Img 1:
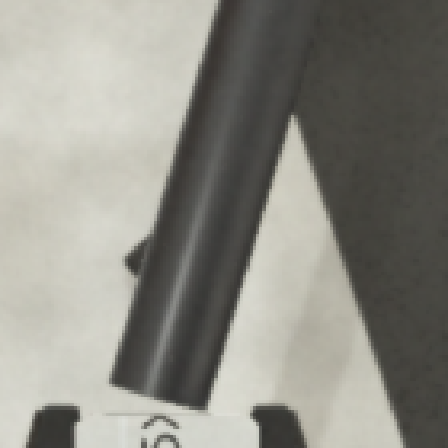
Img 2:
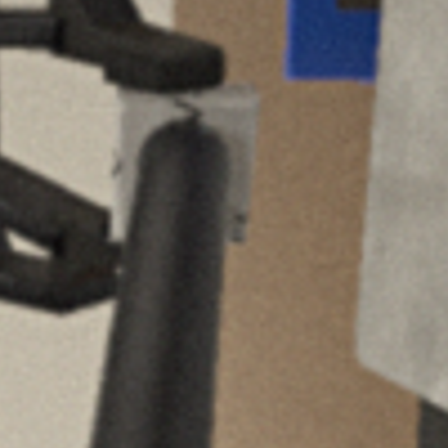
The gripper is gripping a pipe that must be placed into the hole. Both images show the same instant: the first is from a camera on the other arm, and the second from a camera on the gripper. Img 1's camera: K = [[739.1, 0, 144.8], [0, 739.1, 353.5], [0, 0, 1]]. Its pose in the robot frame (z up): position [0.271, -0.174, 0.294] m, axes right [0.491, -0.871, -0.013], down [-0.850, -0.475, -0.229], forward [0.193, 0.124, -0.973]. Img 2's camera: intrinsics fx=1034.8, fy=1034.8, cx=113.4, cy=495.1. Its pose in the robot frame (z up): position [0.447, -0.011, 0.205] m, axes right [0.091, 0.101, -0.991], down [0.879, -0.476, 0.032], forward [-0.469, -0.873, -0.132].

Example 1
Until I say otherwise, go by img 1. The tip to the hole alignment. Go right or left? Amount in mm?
0 mm
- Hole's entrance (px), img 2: [184, 167]
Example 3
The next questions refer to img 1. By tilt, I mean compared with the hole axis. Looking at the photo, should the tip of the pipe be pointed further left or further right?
It should be pointed further right.
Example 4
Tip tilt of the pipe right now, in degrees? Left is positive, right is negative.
+16°
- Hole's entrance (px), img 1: [158, 415]
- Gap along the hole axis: 3 mm
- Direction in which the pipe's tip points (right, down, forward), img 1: [-0.28, 0.96, 0.00]
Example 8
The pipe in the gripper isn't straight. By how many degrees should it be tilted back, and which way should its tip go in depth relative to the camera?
4°, tip toward the camera
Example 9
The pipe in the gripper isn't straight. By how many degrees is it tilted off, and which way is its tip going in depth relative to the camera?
4°, tip away from the camera
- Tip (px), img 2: [184, 170]
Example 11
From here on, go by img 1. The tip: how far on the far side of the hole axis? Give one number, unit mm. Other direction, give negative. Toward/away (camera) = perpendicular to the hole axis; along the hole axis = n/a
0
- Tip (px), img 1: [157, 397]
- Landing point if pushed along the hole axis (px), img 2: [183, 166]
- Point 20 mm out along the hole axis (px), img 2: [186, 195]
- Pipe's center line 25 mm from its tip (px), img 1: [195, 266]
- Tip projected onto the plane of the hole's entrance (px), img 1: [157, 415]
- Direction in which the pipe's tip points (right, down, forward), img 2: [0.11, -0.74, 0.66]
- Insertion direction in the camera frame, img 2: [0.03, -0.53, 0.85]
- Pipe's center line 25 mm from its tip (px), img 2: [175, 241]
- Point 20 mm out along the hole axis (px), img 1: [158, 306]
